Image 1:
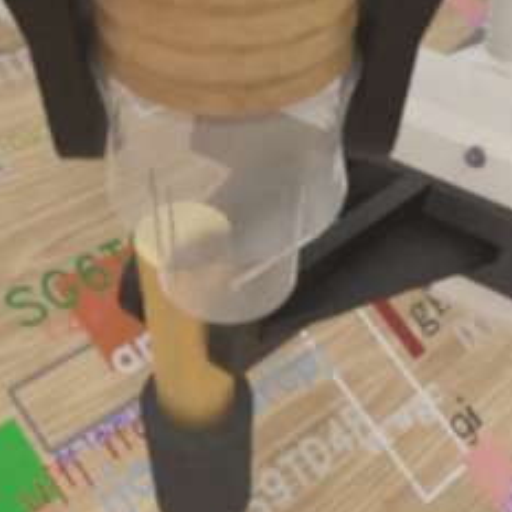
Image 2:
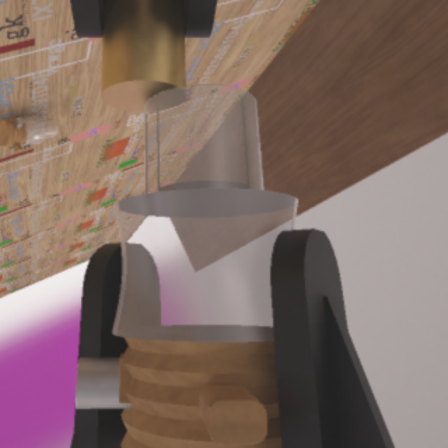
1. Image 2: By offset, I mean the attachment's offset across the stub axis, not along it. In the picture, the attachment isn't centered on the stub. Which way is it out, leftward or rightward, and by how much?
Rightward, 8.9 mm
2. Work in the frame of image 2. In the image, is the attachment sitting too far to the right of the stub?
Yes
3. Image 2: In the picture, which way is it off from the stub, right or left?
right
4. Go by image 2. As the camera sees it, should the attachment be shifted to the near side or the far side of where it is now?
the near side
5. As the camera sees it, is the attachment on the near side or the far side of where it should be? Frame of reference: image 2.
the far side
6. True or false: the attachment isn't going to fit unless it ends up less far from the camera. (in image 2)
True
